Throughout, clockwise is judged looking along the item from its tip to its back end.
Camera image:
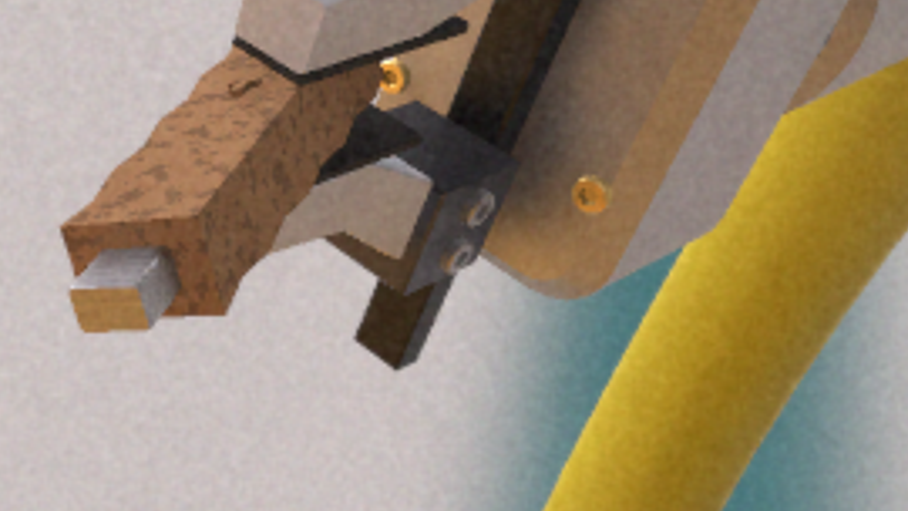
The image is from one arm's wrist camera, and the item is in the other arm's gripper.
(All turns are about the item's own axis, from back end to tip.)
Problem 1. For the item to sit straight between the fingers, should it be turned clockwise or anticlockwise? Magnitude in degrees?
clockwise, 31°
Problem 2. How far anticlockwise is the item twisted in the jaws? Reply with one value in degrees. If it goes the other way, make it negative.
31
